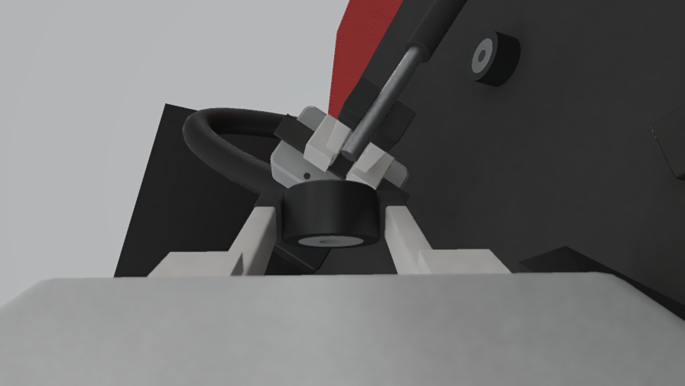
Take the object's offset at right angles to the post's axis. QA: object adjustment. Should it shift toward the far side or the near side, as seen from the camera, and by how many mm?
Near side, 5 mm
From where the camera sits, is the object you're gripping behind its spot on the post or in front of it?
Behind
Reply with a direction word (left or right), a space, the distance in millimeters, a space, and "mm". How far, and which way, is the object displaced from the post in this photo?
right 2 mm
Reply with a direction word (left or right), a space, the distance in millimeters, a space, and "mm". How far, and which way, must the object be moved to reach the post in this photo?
left 2 mm
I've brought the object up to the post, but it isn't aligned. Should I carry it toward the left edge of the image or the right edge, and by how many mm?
The left edge, 2 mm
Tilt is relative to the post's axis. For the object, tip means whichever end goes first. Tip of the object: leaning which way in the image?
Left
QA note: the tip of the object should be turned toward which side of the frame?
Right
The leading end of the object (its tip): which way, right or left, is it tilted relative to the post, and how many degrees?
Left, 31.9°
